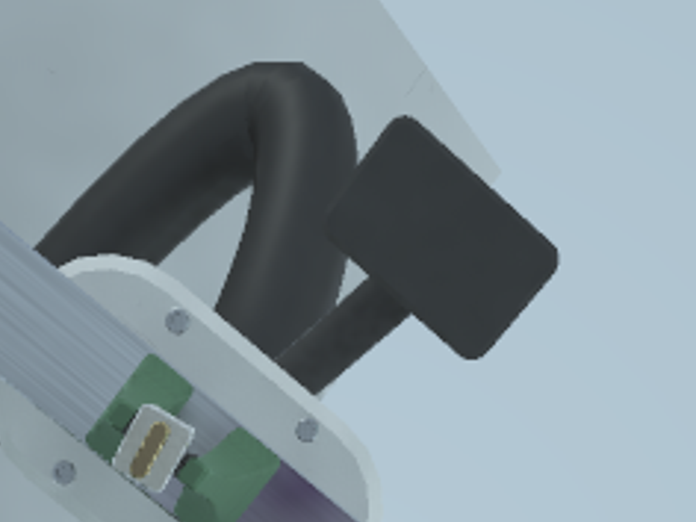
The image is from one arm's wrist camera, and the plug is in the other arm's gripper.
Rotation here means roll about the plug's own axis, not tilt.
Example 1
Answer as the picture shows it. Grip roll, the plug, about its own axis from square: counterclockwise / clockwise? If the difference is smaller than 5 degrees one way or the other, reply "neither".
Counterclockwise

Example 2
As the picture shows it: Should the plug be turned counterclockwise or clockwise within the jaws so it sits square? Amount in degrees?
Clockwise, 9 degrees
